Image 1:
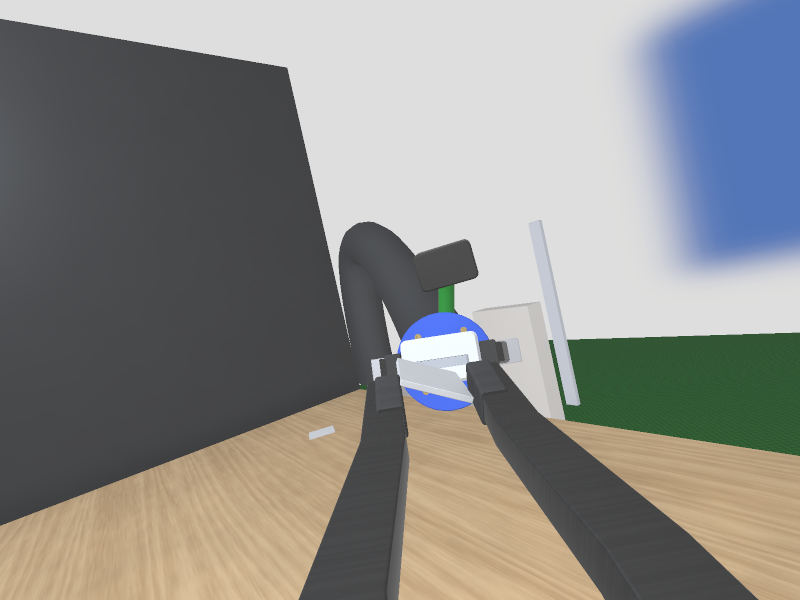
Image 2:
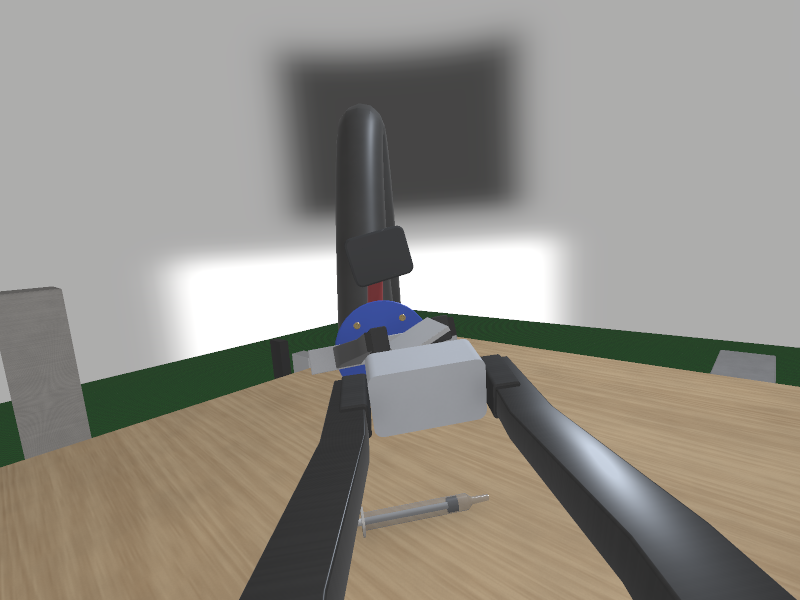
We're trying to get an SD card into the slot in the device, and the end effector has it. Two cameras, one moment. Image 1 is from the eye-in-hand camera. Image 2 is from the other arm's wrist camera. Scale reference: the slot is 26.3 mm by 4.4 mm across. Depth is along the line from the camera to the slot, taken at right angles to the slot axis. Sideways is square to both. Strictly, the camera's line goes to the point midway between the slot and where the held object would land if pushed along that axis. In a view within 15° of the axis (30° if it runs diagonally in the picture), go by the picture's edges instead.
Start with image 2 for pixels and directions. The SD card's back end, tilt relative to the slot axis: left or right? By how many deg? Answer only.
left, 9 degrees

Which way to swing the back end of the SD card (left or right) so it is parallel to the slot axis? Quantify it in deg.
right, 9 degrees

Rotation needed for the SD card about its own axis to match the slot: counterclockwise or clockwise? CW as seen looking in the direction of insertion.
counterclockwise

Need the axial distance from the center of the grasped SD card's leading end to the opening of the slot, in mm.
25.1 mm

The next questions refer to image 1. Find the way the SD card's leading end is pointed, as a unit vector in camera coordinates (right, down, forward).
[-0.06, -0.07, 1.00]

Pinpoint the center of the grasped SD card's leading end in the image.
[425, 367]

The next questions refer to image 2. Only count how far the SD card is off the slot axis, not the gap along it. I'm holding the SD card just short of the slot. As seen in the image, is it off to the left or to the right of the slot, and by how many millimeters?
To the right, 5.9 mm

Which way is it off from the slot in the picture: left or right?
Right

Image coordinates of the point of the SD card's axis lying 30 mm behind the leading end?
[409, 332]

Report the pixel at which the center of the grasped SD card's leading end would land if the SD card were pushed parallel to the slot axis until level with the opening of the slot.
[440, 375]

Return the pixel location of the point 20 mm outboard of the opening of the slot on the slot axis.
[412, 350]

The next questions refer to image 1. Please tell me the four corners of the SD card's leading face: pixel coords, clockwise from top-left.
[397, 357], [455, 372], [454, 377], [396, 362]

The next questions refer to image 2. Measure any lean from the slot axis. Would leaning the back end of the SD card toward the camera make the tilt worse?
No

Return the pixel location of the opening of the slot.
[422, 376]

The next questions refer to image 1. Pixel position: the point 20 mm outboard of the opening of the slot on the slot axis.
[441, 362]

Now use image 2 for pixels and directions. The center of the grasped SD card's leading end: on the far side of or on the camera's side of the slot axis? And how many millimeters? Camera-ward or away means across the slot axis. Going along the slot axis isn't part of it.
far side, 2.6 mm

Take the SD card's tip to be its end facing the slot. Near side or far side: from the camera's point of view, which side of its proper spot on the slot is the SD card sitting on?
Far side

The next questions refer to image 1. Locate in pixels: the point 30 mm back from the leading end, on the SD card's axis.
[436, 389]

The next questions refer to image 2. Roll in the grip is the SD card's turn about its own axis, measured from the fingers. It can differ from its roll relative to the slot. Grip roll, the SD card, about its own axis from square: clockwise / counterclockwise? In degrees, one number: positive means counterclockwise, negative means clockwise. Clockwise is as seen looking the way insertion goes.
-23

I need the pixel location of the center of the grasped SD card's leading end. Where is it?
[425, 344]

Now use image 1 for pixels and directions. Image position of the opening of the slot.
[440, 363]

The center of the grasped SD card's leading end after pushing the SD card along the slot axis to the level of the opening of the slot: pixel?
[427, 367]

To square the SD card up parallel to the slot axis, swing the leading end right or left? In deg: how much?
right, 7 degrees

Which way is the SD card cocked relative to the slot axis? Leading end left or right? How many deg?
left, 7 degrees
